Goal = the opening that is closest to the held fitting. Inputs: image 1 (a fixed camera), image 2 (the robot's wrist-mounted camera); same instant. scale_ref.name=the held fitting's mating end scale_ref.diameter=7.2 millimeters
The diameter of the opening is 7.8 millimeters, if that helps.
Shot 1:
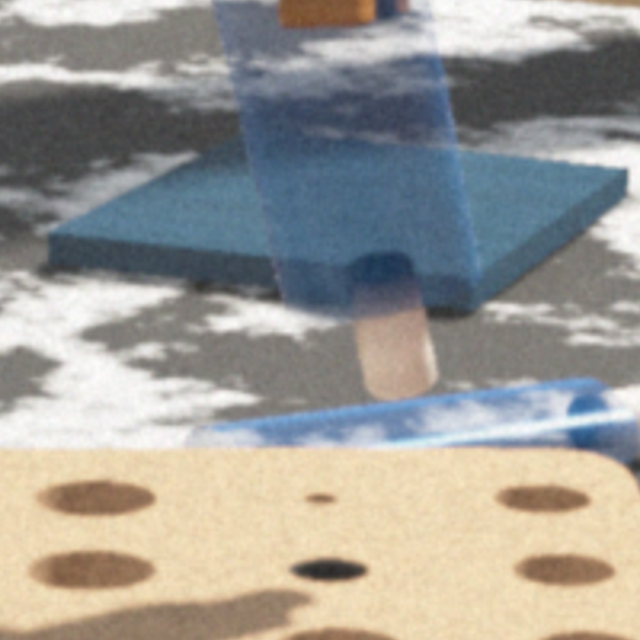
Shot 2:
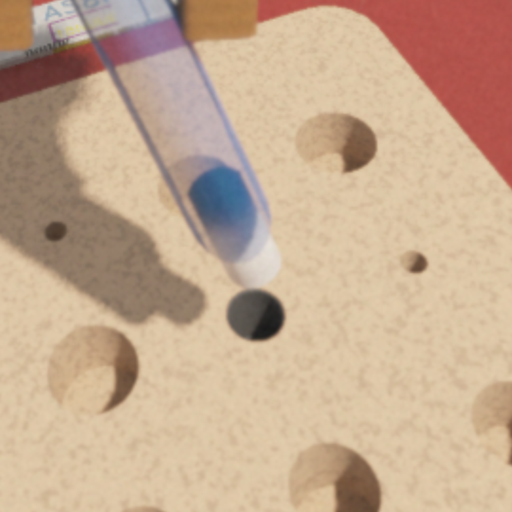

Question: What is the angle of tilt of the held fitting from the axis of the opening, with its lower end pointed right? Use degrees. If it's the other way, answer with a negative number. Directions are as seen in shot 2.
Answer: 14.2
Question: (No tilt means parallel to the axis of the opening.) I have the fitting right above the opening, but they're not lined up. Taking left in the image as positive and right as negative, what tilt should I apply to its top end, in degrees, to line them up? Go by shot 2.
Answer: -14.2°
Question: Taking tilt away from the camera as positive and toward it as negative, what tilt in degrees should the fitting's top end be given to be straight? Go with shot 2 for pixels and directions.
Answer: -9.2°
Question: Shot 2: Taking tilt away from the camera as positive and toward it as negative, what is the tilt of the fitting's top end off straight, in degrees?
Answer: +9.2°
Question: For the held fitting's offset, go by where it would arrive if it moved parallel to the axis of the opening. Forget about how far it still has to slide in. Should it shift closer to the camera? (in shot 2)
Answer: No
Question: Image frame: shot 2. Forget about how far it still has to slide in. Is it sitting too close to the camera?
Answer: Yes
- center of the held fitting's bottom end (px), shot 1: [402, 383]
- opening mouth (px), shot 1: [329, 569]
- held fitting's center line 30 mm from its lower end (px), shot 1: [345, 115]
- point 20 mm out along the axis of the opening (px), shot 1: [331, 383]
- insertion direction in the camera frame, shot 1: [-0.03, 0.95, 0.32]
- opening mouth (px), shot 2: [255, 314]
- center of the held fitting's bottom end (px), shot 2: [254, 266]
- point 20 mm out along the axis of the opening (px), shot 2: [240, 221]
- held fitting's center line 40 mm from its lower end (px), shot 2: [128, 12]
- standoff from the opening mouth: 20.4 mm
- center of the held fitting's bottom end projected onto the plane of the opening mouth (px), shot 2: [269, 361]
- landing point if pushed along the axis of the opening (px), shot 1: [398, 572]
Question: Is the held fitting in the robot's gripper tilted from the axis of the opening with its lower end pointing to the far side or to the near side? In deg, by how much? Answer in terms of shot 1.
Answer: far side, 12.2°
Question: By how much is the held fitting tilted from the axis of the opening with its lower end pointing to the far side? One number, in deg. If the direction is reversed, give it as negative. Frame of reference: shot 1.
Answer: 12.2
